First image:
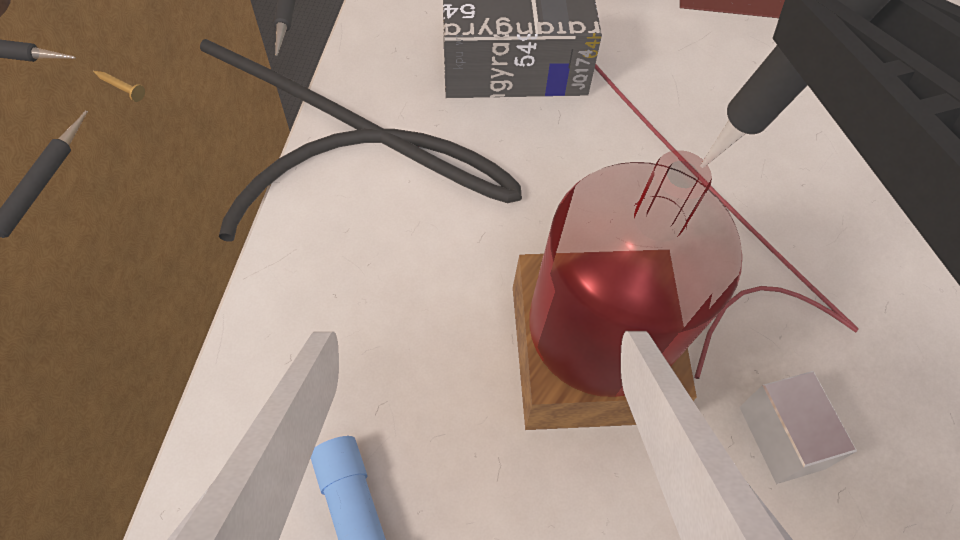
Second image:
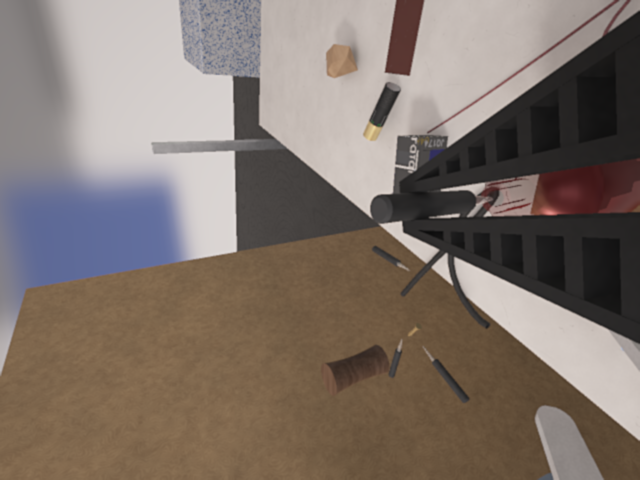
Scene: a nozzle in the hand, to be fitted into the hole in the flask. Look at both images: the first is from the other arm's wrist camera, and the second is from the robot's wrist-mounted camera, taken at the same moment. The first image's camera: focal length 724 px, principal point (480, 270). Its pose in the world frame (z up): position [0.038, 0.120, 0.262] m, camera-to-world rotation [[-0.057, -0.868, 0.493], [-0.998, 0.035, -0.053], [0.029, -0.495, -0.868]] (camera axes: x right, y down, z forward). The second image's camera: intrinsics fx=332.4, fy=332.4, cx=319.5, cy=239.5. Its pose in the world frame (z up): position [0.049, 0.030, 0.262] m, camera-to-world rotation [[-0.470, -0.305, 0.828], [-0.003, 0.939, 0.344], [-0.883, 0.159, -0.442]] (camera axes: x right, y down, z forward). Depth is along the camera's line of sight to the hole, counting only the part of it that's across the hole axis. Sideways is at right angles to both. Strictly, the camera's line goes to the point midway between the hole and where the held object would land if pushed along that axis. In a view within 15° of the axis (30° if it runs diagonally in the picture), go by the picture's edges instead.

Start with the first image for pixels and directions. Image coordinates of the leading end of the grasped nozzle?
(702, 165)
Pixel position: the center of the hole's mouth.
(683, 174)
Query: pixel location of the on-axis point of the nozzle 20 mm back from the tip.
(745, 117)
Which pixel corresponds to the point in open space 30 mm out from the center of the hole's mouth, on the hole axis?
(726, 91)
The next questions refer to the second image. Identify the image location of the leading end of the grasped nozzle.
(491, 199)
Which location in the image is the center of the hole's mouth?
(495, 198)
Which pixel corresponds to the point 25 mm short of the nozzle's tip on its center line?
(459, 201)
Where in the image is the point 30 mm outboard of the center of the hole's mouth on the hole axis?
(451, 207)
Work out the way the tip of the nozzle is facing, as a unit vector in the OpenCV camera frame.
[0.78, -0.12, 0.61]
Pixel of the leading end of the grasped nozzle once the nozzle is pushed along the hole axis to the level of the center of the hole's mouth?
(502, 196)
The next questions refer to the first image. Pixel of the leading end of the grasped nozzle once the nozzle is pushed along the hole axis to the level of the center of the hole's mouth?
(690, 186)
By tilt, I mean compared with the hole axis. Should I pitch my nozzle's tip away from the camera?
No.
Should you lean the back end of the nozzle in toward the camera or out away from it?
away
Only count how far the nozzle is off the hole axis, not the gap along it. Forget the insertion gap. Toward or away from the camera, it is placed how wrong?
Too much toward the camera
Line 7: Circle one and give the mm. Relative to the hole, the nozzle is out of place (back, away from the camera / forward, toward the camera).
Forward, toward the camera, 2.0 mm
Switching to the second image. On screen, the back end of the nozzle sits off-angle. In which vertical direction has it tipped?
Up
